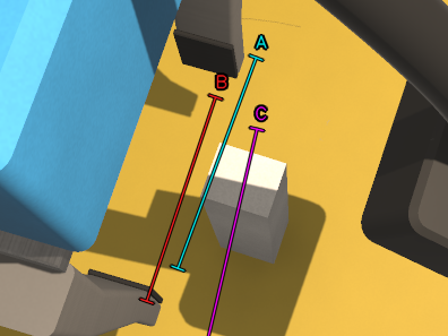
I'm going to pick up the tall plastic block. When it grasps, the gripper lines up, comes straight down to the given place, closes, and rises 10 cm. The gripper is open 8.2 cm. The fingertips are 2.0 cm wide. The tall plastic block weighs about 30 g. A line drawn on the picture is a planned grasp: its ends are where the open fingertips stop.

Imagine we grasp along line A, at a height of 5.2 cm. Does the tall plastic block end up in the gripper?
Yes
